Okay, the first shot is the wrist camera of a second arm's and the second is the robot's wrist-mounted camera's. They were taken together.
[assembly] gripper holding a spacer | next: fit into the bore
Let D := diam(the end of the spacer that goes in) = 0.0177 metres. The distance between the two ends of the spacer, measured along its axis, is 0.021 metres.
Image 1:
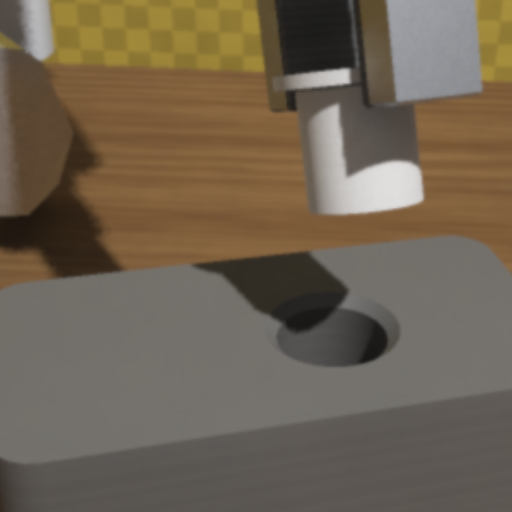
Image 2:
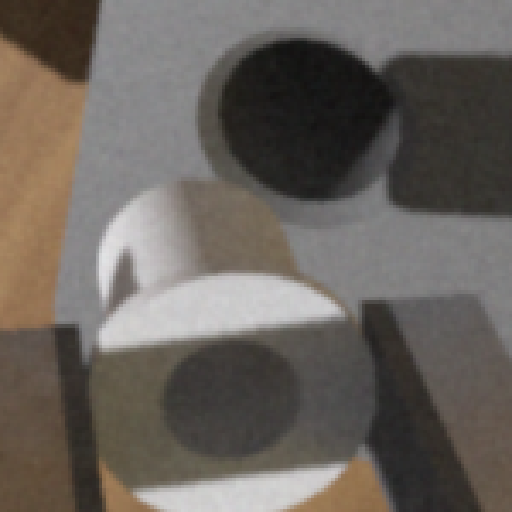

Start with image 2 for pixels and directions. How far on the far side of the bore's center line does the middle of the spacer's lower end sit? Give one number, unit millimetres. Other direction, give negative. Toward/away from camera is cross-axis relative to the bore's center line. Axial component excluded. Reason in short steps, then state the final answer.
Image 2: leading end at [193, 262], bore at [304, 129]
Image 1: leading end at [365, 204], bore at [332, 327]
Let g be the gap along the axis, d the offset away from image 2's camera, and s the offset to the right in image 2
s ≈ -4.9 mm
In image 2 it looks 15.2 mm out along the axis: 0.47 g + 0.88 d + 0.02 s = 15.2
In image 1 it looks 19.0 mm out along the axis: 0.83 g + 0.07 d + 0.55 s = 19.0
Solving: g = 25.8 mm, d = 3.6 mm
=> 3.6

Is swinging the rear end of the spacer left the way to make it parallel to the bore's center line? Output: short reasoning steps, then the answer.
Leading end at [193, 262]
20 mm back along its center line: [230, 396]
If it were straight, that would be at [138, 386]
The difference has a component of 89.0 px right
At about 12.55 px/mm, that's 89.0 / 12.55 = 7.1 mm
Its rear end leans asin(7.1 / 20) = 21° that way, so its leading end points left
=> Yes
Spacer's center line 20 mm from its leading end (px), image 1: [351, 72]
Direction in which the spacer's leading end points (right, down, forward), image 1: [0.11, 0.97, 0.20]
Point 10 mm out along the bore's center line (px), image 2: [287, 174]
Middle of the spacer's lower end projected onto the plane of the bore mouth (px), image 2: [248, 139]
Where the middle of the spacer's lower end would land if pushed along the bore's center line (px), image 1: [358, 342]

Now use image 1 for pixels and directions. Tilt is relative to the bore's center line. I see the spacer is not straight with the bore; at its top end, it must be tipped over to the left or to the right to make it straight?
It must be tipped to the right.

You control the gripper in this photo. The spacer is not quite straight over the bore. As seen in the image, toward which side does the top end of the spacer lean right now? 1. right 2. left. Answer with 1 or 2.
2
